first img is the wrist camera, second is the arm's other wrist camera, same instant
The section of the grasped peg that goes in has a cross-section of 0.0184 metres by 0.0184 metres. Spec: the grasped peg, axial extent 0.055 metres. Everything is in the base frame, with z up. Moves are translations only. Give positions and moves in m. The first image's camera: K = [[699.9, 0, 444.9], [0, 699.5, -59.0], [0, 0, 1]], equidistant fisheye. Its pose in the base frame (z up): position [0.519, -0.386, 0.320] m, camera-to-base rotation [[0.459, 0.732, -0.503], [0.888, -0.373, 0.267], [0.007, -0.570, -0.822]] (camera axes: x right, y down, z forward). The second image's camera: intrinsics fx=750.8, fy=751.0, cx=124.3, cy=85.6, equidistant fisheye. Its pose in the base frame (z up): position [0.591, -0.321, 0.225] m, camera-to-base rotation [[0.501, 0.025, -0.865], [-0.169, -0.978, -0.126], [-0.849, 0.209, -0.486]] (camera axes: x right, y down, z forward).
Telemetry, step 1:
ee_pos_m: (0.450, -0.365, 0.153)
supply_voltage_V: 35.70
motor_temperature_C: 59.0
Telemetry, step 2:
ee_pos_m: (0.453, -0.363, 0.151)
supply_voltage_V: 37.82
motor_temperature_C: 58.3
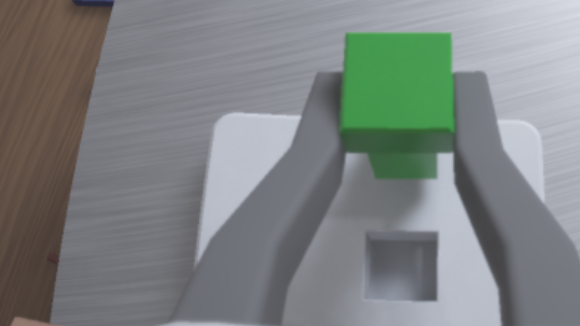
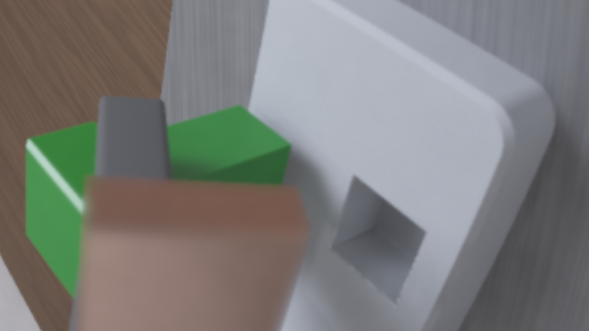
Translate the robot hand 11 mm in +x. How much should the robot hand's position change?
(0.011, 0.000, 0.000)
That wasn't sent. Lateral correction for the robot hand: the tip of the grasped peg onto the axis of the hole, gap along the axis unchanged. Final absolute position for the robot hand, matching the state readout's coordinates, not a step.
(0.483, -0.380, 0.151)
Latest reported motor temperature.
58.3 C
